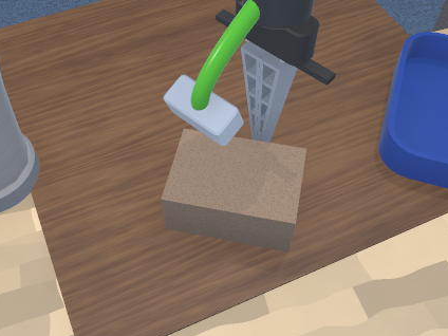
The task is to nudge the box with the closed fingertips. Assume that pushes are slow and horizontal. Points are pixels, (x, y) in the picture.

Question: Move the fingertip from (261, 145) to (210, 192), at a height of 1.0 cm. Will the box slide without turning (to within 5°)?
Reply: No.
